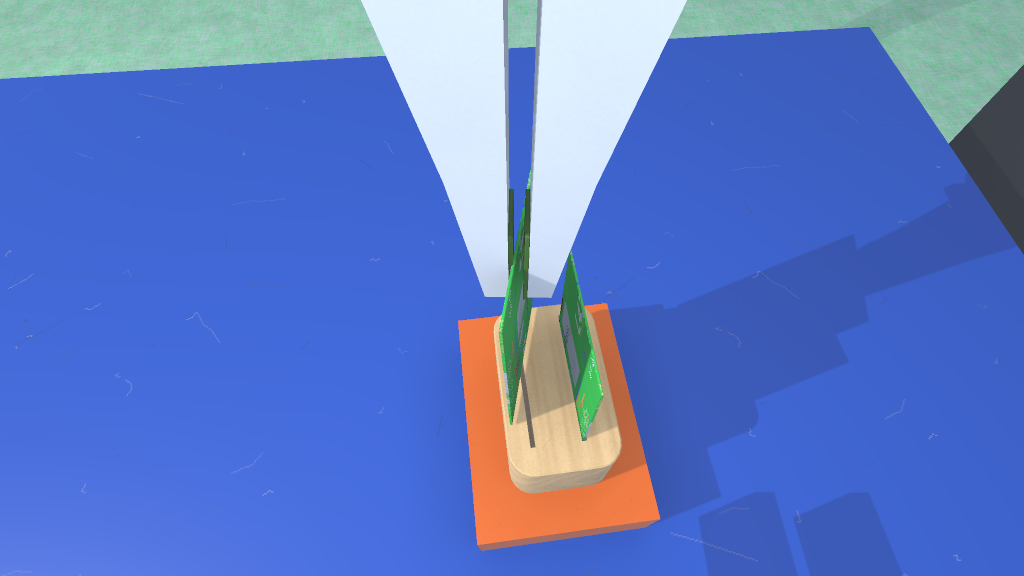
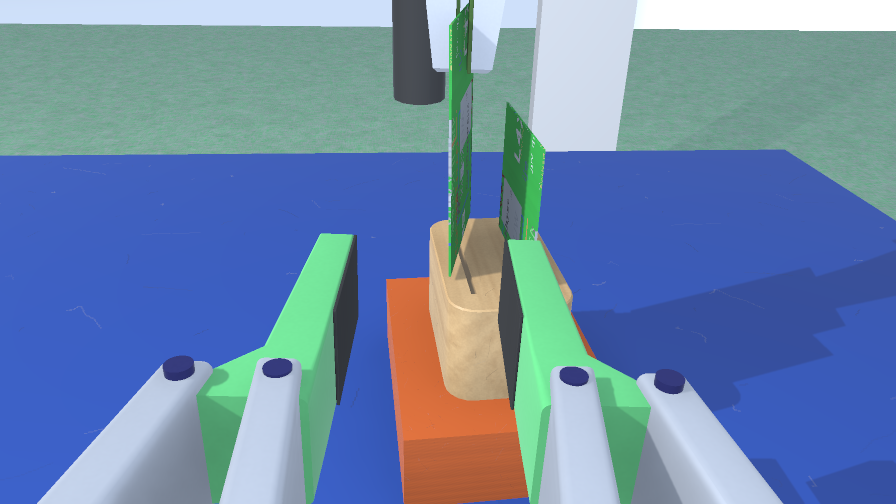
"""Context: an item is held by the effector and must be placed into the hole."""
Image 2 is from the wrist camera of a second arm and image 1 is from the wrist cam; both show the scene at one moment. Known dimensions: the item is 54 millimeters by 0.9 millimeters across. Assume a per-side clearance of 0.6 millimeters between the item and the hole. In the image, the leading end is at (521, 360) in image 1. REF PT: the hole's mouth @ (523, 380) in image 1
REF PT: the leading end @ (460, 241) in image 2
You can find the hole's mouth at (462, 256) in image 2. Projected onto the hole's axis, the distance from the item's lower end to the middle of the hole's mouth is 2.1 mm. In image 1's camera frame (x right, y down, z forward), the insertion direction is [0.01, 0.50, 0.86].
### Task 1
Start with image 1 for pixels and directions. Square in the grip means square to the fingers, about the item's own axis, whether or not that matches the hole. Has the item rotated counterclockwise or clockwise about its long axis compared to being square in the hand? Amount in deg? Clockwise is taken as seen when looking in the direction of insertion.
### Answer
clockwise, 8°
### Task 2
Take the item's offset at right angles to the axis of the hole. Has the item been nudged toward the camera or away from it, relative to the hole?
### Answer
Away from it
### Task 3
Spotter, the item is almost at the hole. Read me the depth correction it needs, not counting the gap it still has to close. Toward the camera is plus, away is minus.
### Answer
+8 mm
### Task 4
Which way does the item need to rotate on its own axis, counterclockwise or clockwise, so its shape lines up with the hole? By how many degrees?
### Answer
counterclockwise, 17°
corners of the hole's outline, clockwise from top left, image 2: (449, 225), (454, 225), (476, 293), (471, 293)
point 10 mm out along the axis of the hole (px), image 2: (462, 232)
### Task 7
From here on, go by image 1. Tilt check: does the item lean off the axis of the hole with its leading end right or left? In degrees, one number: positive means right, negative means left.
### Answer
+1
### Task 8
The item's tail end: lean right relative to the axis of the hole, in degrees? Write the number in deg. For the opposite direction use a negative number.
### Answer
-1
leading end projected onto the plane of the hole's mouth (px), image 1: (521, 362)
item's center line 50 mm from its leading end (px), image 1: (519, 304)
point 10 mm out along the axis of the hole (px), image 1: (523, 371)
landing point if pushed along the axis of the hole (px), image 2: (460, 246)
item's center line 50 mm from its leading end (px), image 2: (461, 116)
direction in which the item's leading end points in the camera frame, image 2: [0.00, 0.88, 0.48]
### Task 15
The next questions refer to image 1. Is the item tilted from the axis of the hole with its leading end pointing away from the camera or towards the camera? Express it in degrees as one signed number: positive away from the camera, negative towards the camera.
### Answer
+1
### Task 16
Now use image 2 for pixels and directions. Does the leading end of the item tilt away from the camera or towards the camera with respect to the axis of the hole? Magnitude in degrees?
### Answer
away, 1°
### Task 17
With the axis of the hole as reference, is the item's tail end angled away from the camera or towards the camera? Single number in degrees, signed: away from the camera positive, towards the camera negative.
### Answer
-1
